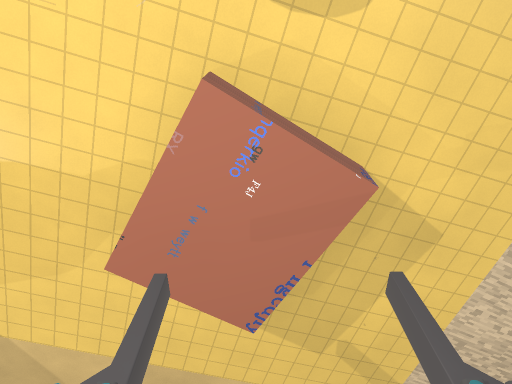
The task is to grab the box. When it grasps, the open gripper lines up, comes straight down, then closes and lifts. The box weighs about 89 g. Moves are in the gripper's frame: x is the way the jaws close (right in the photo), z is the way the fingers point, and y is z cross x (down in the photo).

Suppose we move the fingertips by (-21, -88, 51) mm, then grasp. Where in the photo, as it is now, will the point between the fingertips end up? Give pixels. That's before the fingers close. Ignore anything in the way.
(233, 73)

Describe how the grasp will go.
It slips out of the fingers as they lift.

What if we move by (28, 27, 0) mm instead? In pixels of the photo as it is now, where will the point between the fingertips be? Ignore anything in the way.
(332, 324)

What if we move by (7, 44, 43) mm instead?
(282, 290)
